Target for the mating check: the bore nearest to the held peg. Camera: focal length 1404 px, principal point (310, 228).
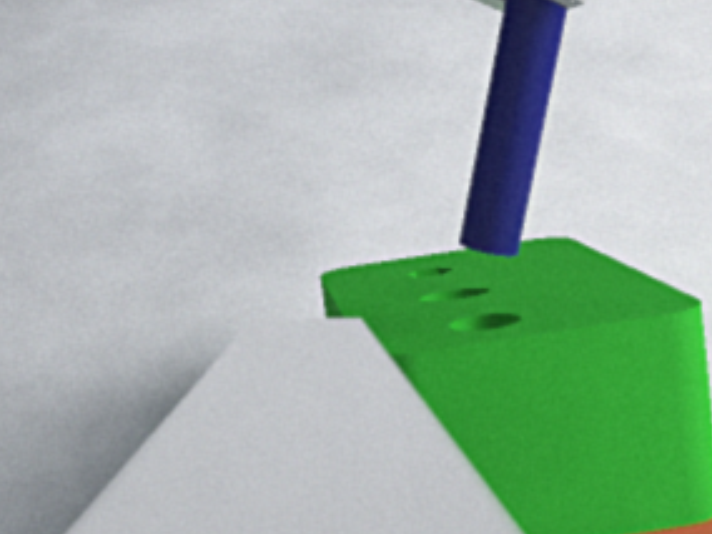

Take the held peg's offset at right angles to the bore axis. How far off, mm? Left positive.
-2 mm
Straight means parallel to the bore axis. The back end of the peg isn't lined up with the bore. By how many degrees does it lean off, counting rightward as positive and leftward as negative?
+18°
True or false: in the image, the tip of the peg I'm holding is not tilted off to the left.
False
